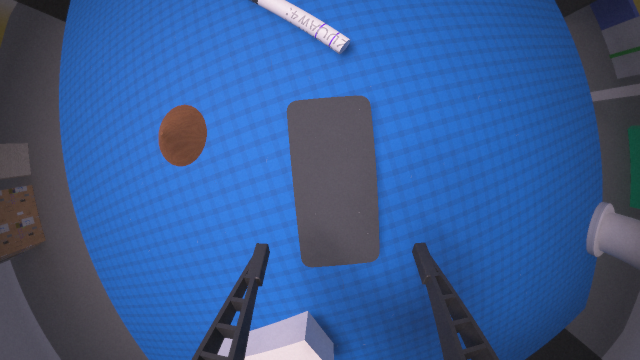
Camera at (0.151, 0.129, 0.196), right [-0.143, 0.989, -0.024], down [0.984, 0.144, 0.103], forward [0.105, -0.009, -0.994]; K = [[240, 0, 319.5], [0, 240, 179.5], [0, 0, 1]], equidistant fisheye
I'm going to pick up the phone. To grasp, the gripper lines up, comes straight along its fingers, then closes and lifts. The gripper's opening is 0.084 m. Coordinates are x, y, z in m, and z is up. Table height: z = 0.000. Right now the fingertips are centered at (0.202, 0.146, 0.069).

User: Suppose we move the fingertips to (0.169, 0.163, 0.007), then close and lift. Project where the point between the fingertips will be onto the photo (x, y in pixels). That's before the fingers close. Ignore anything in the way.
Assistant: (363, 183)

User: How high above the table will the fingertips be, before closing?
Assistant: 0.007 m

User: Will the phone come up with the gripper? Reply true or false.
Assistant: false

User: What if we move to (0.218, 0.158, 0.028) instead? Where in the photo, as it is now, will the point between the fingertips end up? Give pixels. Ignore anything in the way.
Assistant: (350, 249)

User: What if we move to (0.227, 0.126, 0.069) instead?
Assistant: (302, 282)

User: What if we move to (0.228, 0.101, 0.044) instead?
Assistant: (269, 259)
